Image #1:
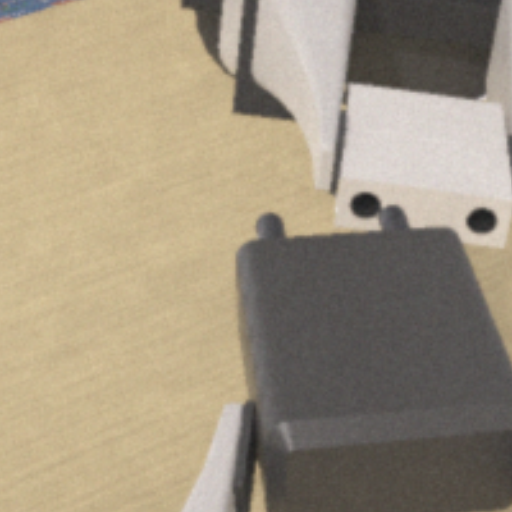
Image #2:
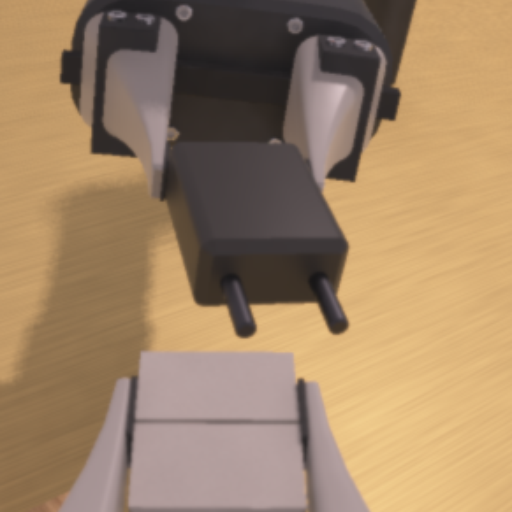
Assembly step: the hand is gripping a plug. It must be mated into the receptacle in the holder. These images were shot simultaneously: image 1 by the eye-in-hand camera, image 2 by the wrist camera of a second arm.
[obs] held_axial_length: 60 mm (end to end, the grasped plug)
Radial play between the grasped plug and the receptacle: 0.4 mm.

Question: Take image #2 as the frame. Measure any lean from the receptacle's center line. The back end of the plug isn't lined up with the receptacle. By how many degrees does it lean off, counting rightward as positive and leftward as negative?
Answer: -11°
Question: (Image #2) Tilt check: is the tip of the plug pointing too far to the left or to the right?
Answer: right
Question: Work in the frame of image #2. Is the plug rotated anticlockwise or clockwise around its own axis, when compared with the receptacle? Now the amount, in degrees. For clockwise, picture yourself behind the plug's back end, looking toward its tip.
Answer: 6 degrees anticlockwise
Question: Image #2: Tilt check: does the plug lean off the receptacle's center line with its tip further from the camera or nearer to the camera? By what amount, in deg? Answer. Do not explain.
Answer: 1 degree further
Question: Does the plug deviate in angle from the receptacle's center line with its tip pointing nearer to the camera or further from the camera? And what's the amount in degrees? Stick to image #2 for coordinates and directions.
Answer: 1 degree further
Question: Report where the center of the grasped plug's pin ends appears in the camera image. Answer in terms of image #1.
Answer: (330, 218)
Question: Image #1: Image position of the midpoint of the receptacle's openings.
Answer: (423, 213)
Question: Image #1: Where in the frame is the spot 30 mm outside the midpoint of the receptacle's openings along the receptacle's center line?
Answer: (425, 318)
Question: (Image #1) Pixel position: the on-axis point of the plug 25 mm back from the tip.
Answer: (355, 311)
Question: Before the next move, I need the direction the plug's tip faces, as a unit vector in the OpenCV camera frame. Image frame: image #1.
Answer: [-0.17, -0.60, 0.78]
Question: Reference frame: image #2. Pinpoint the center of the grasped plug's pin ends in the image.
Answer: (294, 330)
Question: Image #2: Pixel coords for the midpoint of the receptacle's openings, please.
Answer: (216, 369)
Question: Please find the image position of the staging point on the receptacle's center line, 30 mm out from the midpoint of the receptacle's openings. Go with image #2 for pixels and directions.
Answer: (216, 271)
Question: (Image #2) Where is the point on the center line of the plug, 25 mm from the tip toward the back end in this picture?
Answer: (264, 253)
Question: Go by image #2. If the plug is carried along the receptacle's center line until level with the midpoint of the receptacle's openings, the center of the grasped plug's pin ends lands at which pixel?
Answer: (297, 362)
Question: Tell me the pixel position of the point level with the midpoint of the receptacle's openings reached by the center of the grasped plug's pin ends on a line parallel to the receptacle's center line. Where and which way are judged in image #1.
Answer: (333, 190)
